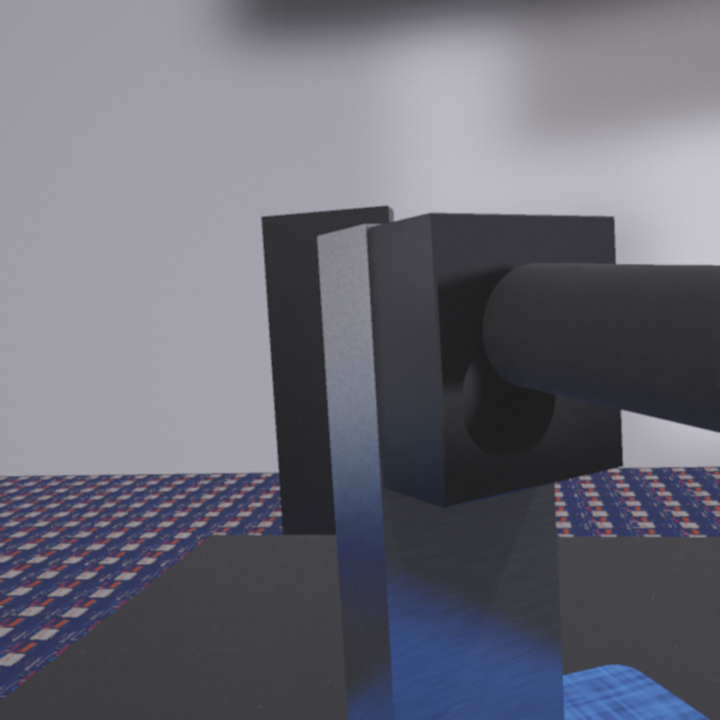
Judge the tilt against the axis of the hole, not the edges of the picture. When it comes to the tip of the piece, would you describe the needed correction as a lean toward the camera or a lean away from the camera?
Toward
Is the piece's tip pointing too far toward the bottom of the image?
No
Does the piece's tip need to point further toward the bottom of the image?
Yes
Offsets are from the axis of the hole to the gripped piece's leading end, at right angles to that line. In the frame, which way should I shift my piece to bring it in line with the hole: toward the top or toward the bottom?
bottom
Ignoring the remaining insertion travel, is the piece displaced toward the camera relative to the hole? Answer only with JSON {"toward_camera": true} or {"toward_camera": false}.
{"toward_camera": false}
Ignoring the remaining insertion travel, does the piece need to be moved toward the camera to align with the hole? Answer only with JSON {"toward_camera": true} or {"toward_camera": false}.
{"toward_camera": true}
